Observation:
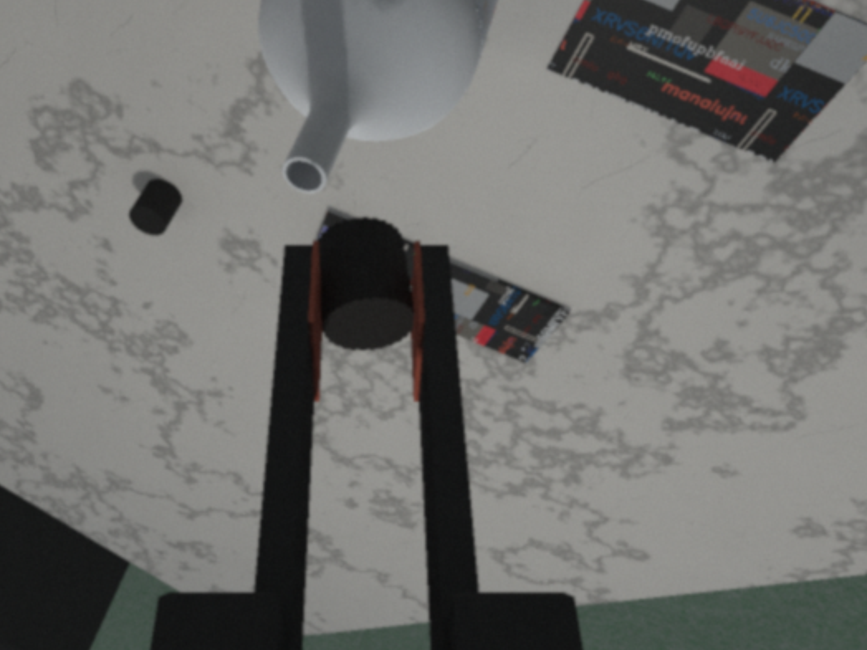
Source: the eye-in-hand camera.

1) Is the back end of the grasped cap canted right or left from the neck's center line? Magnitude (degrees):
right, 21.3 degrees

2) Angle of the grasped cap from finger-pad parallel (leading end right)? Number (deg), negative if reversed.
-5.9

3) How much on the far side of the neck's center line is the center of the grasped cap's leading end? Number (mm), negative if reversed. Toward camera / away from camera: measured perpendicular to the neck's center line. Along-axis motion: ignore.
-7.0

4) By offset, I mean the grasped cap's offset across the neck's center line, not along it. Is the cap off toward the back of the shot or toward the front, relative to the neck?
Toward the front
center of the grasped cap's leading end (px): (359, 246)
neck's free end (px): (303, 175)
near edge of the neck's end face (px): (309, 159)
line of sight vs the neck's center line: 44.4 degrees
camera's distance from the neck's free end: 18.9 cm
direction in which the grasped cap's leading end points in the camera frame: [-0.10, -0.82, 0.56]
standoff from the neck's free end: 19.1 mm
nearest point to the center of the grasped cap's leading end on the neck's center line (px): (275, 236)
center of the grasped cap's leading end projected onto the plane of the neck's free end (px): (382, 183)
